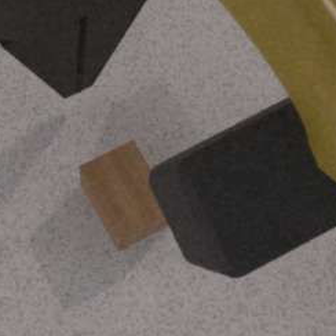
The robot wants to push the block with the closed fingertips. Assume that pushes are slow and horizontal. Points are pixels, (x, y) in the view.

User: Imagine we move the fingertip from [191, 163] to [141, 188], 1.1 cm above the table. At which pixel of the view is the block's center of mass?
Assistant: [125, 196]

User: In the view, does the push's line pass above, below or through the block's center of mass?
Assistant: Through it

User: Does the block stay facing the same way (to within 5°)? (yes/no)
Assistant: yes
